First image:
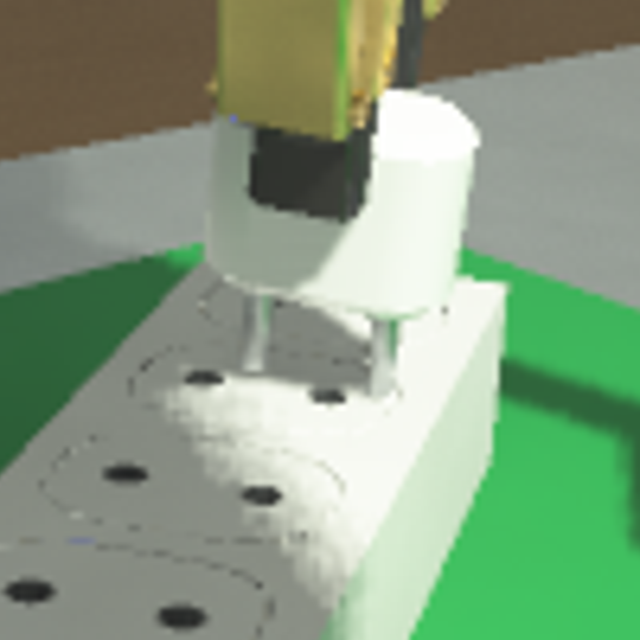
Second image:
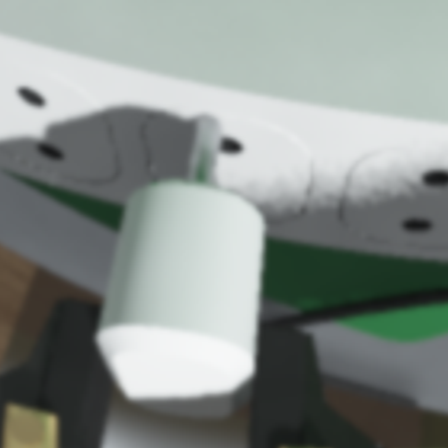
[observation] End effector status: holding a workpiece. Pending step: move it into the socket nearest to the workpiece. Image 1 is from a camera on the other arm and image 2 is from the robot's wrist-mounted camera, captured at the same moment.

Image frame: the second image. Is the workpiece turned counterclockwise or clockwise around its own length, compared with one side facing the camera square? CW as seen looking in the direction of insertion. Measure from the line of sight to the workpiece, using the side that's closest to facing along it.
Counterclockwise
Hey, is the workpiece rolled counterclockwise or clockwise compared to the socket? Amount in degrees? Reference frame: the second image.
0°
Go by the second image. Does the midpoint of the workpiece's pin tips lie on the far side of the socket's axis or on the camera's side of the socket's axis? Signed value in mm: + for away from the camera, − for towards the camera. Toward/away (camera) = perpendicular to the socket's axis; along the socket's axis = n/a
-6.3
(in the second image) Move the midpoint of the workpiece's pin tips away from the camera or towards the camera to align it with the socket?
Away
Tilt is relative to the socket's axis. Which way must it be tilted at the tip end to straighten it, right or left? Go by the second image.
right
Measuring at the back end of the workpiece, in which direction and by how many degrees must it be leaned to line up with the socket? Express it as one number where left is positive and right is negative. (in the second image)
+5°
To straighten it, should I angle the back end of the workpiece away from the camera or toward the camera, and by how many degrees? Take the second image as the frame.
Away from the camera, 5 degrees
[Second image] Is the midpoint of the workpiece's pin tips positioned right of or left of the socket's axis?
Left
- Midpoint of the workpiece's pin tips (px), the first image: x=314, y=380
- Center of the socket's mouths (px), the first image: x=265, y=387
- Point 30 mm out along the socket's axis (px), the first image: x=276, y=192
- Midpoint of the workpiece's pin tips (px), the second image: x=210, y=155
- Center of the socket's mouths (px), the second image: x=226, y=172
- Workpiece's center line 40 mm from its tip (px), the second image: x=179, y=364
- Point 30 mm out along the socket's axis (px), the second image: x=189, y=318
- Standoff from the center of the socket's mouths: 1.1 mm
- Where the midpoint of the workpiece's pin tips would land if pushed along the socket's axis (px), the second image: x=211, y=150
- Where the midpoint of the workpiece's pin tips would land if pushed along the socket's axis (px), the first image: x=313, y=387
